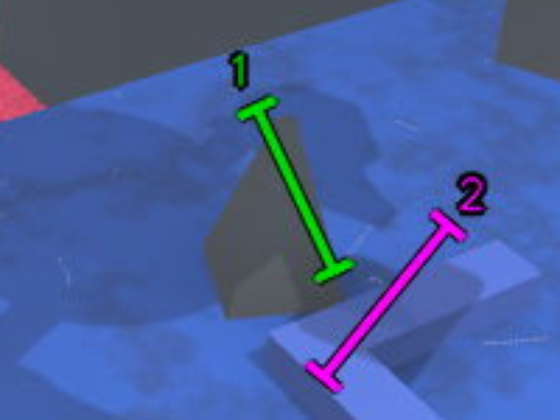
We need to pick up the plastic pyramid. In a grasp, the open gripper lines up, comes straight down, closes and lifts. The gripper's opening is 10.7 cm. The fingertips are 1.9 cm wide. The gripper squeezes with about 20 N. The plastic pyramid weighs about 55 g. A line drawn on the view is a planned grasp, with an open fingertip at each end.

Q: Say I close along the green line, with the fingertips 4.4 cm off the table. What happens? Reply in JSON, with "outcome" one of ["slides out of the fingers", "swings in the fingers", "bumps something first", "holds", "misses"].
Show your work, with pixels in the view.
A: Open fingertips: [256, 108] and [333, 270]
Way in: clear.
The fingers overlap it by 2.7 cm from their tips.
Width at the pads: 2.1 cm
Once gripped, the pads press on it about 15° from head-on.
Weight: about 55 g
Center of mass: [276, 234], 0.3 cm horizontally from the middle of where it's gripped
The pads can hold that.
Answer: {"outcome": "holds"}
